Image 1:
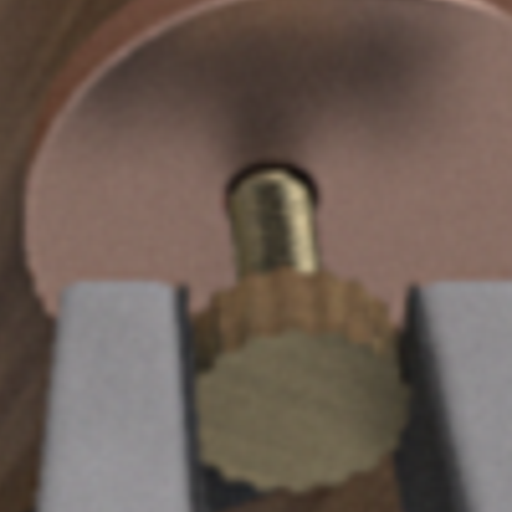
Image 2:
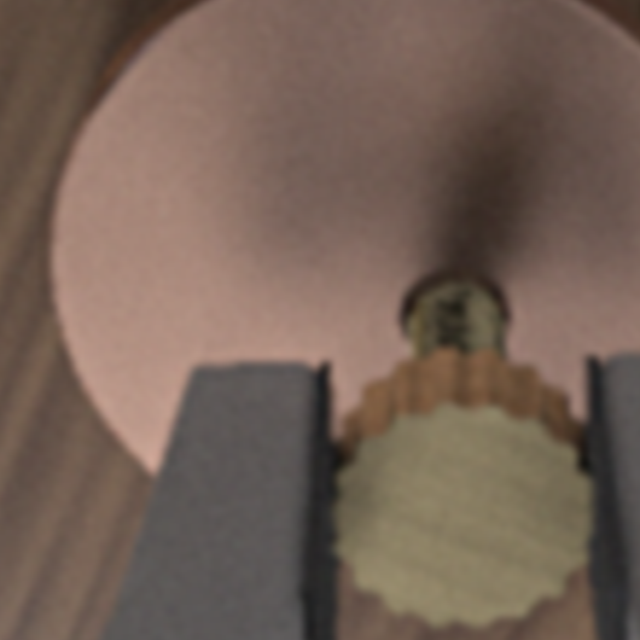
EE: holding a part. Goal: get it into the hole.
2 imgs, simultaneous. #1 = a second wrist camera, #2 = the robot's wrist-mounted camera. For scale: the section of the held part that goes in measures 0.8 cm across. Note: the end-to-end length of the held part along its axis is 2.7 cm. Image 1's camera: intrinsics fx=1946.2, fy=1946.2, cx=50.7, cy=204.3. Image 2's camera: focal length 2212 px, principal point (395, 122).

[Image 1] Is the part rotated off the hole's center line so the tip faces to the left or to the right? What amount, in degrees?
0°
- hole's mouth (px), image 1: (270, 198)
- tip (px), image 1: (269, 204)
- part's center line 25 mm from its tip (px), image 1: (294, 393)
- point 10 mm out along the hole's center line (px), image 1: (280, 268)
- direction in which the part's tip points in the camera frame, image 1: [0.00, -0.64, 0.77]
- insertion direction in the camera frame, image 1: [0.00, -0.64, 0.77]
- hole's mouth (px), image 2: (455, 316)
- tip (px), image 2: (457, 325)
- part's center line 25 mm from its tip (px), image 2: (462, 499)
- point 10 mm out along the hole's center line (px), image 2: (456, 379)
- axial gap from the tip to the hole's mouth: 0.001 m
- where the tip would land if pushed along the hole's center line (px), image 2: (457, 318)
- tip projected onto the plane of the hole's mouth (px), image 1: (268, 197)
